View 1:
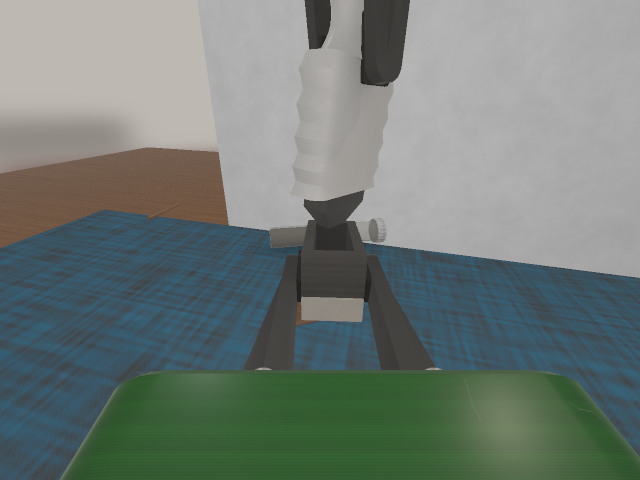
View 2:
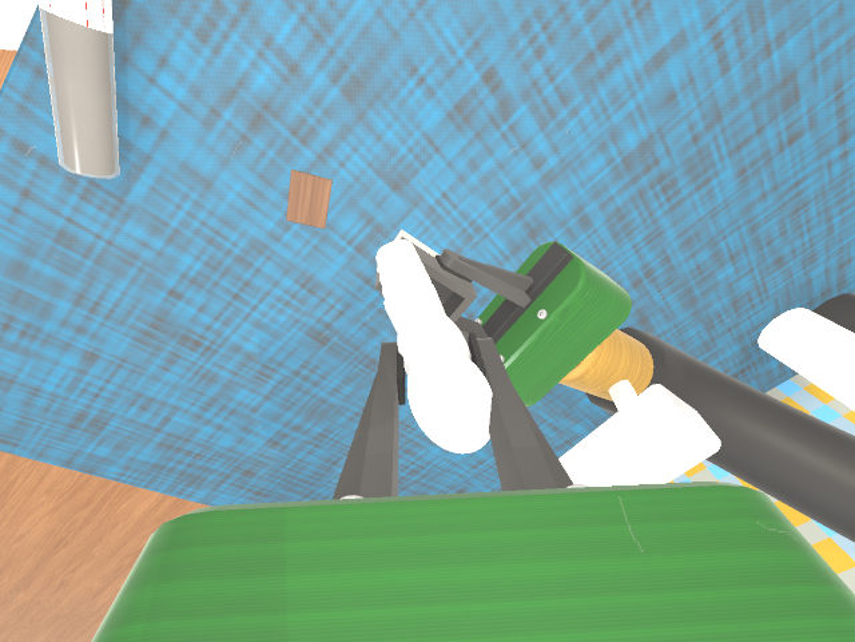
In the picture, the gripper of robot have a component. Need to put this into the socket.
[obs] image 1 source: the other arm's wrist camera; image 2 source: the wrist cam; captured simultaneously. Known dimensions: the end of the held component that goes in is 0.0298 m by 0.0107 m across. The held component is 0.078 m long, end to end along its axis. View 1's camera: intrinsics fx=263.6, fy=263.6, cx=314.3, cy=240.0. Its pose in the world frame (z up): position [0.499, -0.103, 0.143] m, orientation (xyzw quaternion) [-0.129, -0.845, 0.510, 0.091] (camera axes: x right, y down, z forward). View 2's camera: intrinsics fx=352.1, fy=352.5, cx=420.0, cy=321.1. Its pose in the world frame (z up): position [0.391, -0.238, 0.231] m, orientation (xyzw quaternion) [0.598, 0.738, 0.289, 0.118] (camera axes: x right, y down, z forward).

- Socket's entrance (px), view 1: (332, 234)
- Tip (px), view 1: (332, 223)
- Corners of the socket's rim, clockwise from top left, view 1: (316, 222), (347, 223), (354, 250), (313, 250)
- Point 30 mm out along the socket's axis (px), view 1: (335, 156)
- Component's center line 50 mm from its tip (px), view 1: (351, 93)
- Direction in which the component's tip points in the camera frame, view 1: [-0.11, 0.91, 0.40]
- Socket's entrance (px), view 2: (427, 292)
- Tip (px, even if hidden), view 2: (409, 283)
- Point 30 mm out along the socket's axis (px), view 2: (433, 328)
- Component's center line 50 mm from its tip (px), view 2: (431, 344)
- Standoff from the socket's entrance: 1.7 mm
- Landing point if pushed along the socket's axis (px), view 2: (409, 281)
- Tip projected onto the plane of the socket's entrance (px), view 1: (332, 227)

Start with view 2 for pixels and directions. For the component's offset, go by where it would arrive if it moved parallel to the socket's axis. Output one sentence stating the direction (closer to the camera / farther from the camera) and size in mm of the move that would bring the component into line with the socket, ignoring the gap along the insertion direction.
Move it 6.5 mm farther from the camera.

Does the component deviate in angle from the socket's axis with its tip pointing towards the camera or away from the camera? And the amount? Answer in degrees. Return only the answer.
Away, 2.2 degrees

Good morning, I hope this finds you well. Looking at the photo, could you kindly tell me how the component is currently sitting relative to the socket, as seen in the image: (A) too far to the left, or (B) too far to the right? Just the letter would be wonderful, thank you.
A

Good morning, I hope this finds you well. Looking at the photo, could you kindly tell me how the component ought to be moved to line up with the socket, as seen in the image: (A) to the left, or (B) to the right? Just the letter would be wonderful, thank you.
B

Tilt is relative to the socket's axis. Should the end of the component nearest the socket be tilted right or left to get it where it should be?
right

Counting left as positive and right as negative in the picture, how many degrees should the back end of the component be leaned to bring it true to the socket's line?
6.3°

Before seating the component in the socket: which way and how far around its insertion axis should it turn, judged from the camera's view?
counterclockwise 33.9°

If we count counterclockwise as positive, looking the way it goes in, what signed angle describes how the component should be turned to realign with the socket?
33.9°

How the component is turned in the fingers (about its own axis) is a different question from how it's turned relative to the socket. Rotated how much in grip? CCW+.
+19.8°

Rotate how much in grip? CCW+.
-19.8°

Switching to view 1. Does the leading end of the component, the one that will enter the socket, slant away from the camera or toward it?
away
